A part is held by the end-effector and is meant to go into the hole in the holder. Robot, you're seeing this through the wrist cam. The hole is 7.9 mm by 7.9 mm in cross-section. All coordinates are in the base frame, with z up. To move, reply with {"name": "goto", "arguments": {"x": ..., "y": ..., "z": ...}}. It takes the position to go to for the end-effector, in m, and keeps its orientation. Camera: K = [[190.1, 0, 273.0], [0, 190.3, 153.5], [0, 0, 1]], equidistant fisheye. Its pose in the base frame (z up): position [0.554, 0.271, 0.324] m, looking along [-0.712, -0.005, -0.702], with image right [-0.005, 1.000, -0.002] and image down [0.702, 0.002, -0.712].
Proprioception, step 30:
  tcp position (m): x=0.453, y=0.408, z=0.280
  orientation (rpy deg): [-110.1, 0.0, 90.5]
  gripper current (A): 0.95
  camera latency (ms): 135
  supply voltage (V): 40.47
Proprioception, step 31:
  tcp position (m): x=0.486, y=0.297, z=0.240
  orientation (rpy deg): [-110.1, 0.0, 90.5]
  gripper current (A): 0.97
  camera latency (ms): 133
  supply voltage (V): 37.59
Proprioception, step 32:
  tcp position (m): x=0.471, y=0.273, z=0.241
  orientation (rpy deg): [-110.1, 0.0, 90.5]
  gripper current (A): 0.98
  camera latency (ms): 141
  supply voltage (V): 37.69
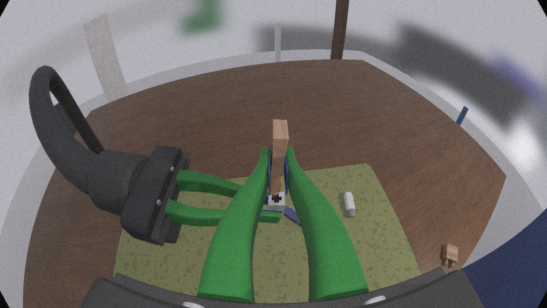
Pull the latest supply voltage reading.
37.69 V

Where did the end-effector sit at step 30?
x=0.453, y=0.408, z=0.280

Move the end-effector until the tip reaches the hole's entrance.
{"name": "goto", "arguments": {"x": 0.471, "y": 0.275, "z": 0.234}}
